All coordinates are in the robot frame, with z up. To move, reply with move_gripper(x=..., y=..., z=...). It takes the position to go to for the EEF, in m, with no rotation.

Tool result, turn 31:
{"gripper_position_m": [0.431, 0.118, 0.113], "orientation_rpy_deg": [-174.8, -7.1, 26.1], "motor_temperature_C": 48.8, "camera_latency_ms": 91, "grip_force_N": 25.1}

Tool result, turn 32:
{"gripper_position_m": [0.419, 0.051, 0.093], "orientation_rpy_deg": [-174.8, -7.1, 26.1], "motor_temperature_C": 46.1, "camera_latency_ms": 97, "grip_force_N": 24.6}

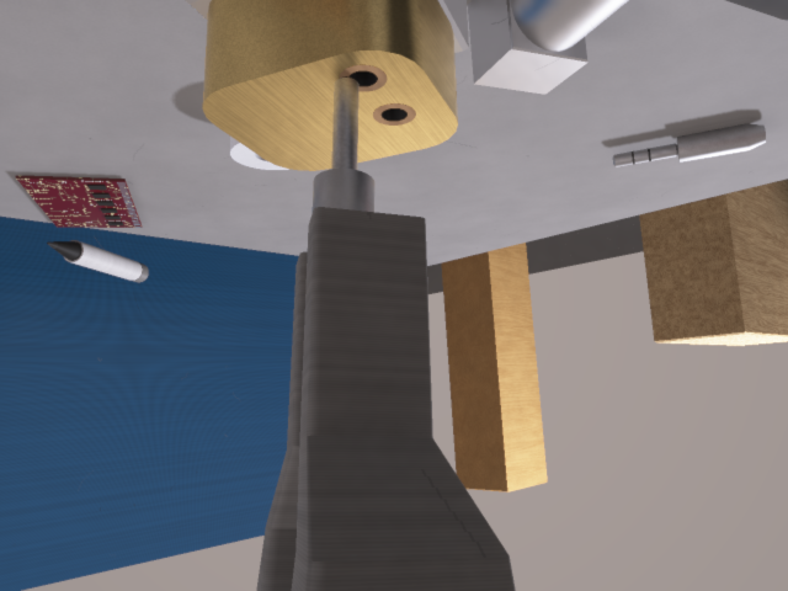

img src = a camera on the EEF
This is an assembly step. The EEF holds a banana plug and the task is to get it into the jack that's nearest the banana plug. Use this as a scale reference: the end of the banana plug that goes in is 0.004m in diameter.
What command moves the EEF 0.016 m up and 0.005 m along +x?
move_gripper(x=0.424, y=0.051, z=0.109)

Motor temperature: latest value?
46.1 C

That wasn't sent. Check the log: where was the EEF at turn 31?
[0.431, 0.118, 0.113]
